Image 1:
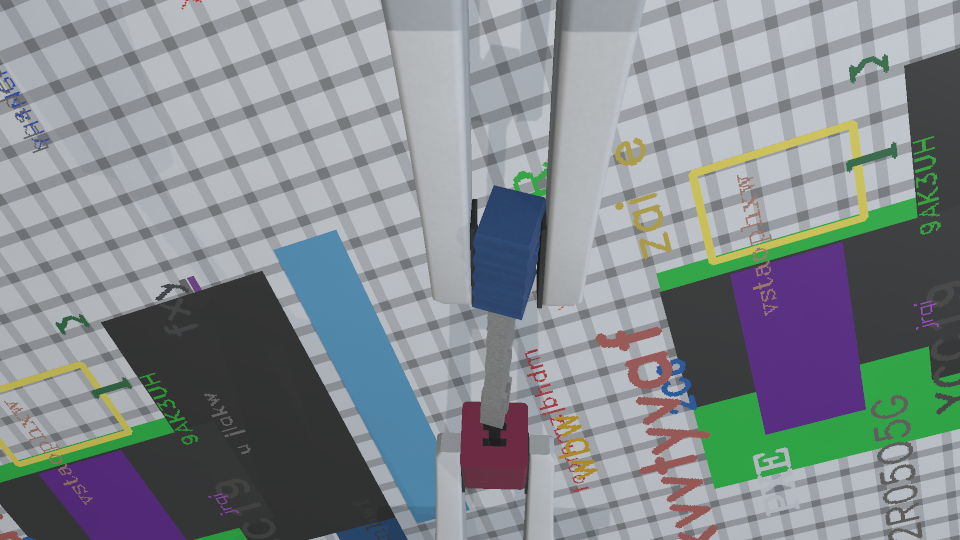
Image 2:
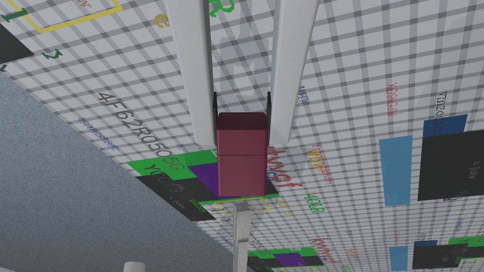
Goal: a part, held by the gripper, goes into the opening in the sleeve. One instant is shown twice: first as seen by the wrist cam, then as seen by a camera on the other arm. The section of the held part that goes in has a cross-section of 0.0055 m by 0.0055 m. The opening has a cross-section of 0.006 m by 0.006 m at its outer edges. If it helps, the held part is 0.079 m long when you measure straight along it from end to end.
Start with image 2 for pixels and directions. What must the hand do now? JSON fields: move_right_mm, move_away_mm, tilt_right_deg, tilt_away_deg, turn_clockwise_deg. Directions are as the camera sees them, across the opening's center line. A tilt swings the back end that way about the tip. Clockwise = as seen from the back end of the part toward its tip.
{"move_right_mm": 0.0, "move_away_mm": -1.5, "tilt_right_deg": 2, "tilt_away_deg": -6, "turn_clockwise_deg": -15}

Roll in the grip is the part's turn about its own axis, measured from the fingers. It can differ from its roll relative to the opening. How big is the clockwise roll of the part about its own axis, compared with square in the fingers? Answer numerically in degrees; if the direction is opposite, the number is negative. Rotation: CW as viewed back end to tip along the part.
15
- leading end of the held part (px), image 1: (494, 415)
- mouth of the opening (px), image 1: (494, 434)
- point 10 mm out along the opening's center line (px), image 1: (494, 423)
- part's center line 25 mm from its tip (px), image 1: (498, 370)
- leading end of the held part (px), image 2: (242, 206)
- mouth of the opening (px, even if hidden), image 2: (242, 183)
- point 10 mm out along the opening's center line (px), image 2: (242, 206)
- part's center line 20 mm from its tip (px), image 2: (240, 245)
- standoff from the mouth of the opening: 11 mm
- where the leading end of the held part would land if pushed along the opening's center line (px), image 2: (242, 181)
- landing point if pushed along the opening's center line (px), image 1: (494, 428)
